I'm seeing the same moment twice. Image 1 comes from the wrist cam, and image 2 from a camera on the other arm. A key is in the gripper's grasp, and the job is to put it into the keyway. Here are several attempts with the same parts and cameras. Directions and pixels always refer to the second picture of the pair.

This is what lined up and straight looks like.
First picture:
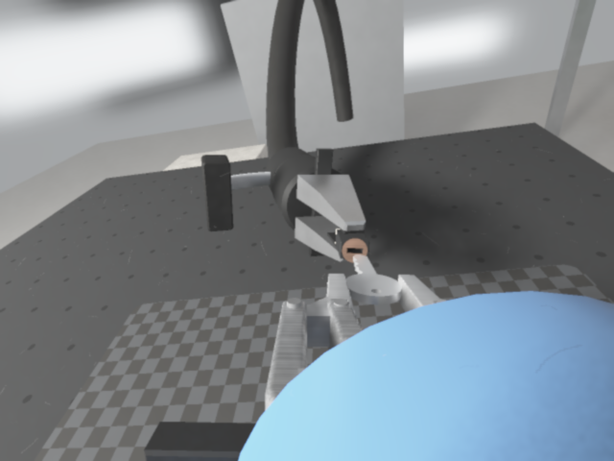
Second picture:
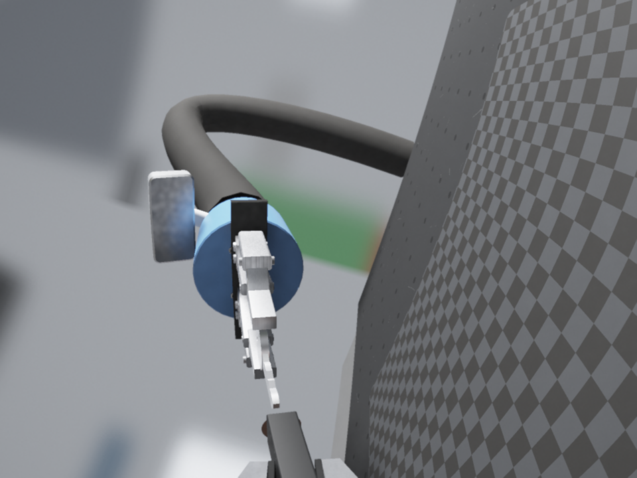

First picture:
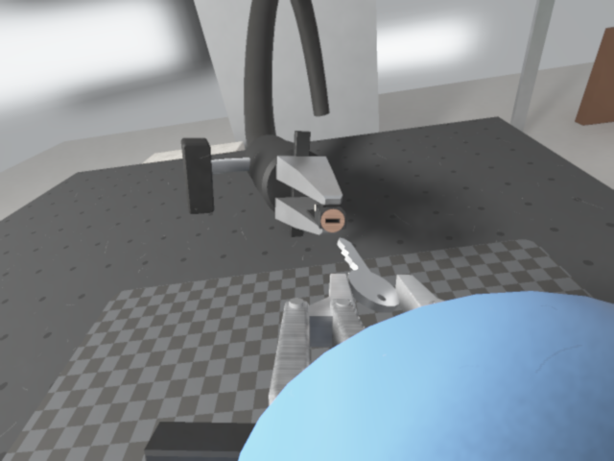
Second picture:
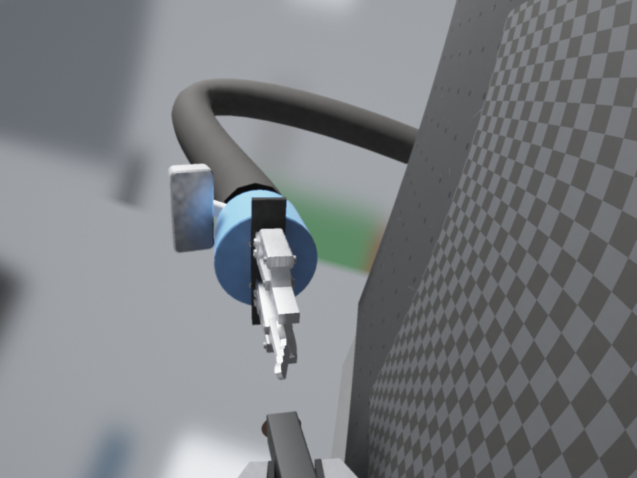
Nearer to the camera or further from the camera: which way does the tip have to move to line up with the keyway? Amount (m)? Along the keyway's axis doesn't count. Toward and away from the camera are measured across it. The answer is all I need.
0.0009 m nearer
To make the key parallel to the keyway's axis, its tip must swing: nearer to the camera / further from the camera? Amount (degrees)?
13° further
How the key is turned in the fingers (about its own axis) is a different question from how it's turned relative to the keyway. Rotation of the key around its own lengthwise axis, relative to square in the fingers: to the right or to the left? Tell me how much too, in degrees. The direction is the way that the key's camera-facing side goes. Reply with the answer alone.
21° left
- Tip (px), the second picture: (279, 375)
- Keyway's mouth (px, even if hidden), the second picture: (281, 427)
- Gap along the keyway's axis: 0.0300 m

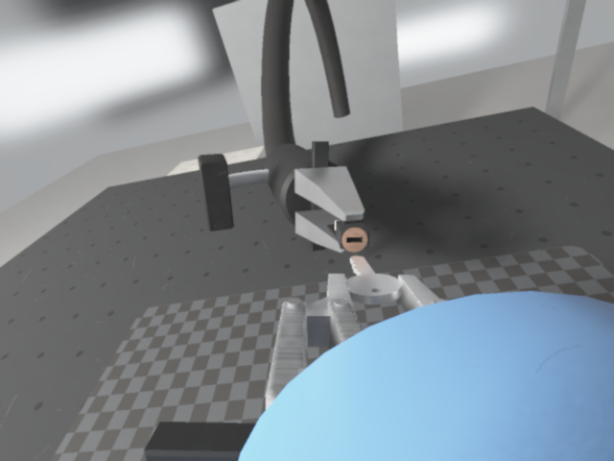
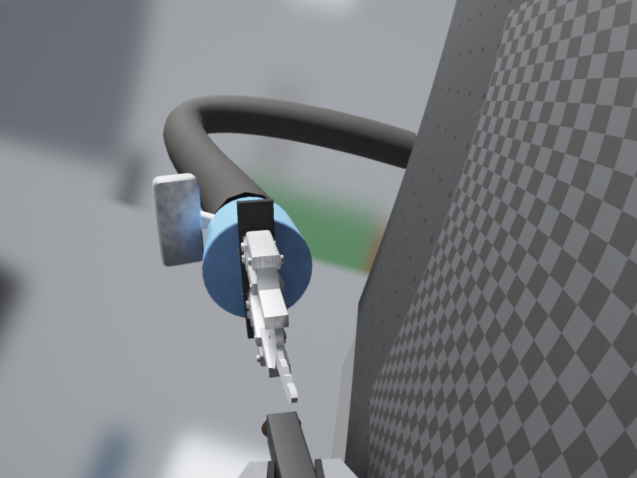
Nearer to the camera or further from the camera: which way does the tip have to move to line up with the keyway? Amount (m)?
0.0004 m further
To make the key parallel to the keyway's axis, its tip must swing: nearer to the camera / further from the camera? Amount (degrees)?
2° further
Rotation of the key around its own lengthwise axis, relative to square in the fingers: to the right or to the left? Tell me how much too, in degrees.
6° right
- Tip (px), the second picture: (294, 400)
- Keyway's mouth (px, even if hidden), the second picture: (281, 427)
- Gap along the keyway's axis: 0.0117 m

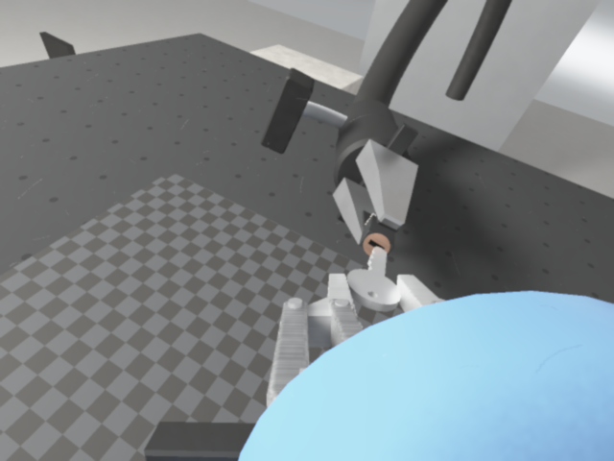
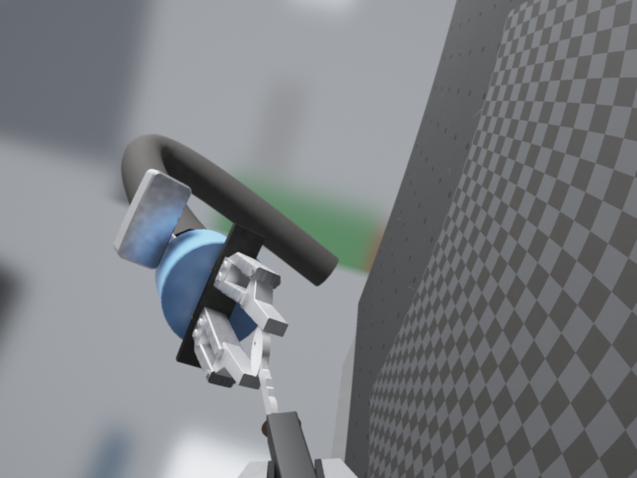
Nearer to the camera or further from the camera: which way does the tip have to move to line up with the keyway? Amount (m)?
0.0004 m nearer
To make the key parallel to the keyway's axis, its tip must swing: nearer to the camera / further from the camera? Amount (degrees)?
0°
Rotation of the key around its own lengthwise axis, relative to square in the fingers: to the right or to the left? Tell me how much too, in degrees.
14° left
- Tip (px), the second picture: (273, 415)
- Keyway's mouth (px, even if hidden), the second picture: (281, 427)
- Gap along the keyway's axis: 0.0072 m

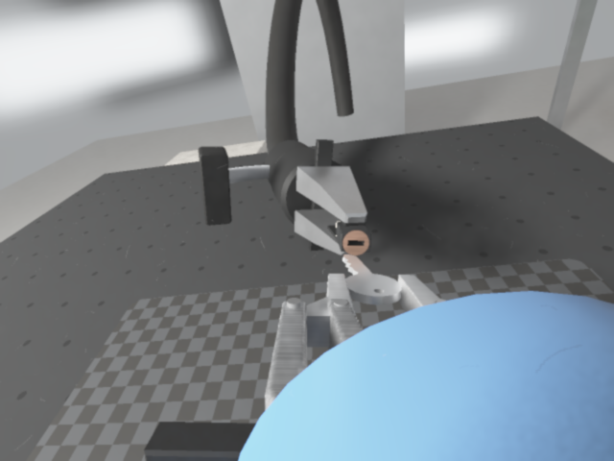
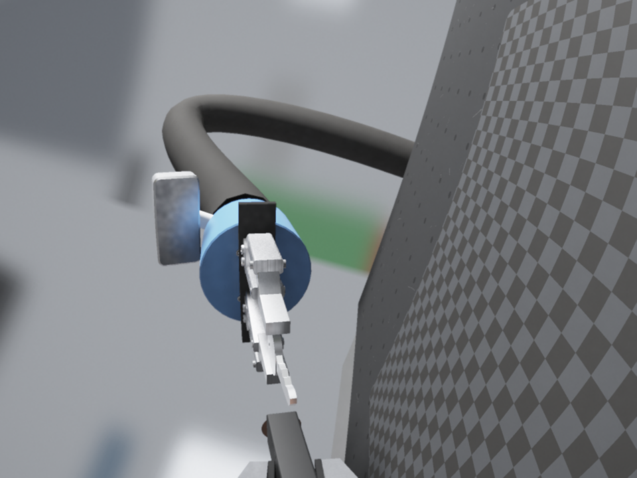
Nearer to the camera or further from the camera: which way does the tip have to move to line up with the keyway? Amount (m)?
0.0047 m further
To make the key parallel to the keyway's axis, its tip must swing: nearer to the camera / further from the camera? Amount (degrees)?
8° further
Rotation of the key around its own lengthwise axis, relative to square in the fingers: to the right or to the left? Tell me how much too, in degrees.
0°
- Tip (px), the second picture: (293, 401)
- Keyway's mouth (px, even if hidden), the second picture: (281, 427)
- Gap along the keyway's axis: 0.0074 m

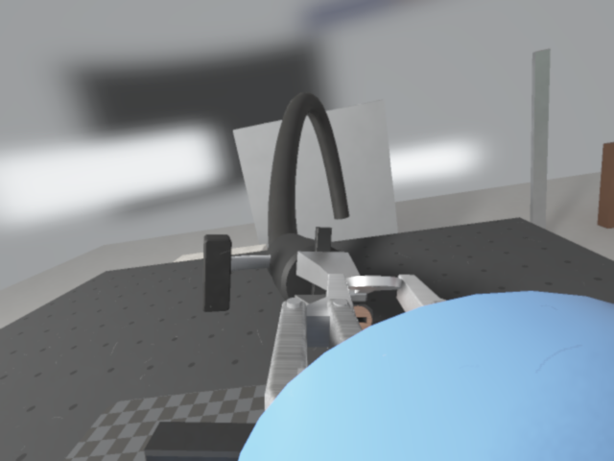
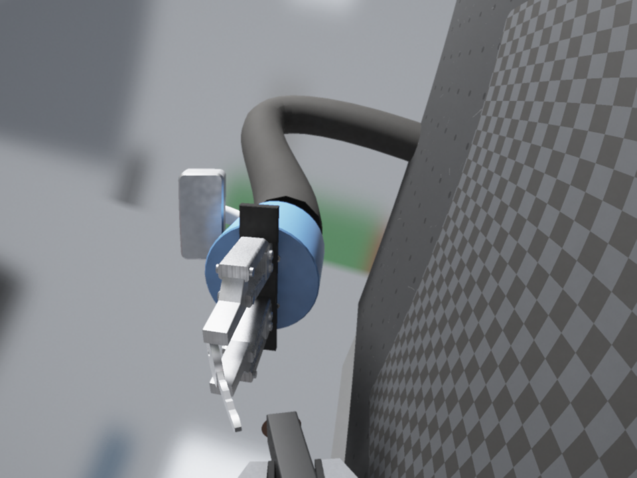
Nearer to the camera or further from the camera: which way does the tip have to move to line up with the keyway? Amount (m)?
0.0009 m further
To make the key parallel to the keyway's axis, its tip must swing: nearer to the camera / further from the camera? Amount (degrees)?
2° nearer
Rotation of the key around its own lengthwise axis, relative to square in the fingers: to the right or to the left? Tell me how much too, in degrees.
0°
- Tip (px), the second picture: (238, 429)
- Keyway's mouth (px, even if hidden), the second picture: (281, 427)
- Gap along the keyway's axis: 0.0013 m
